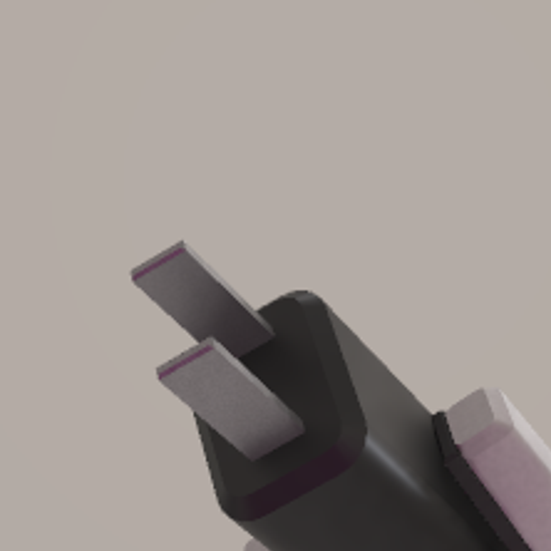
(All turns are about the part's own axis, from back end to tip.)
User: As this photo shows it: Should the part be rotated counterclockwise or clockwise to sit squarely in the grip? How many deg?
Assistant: 6° counterclockwise
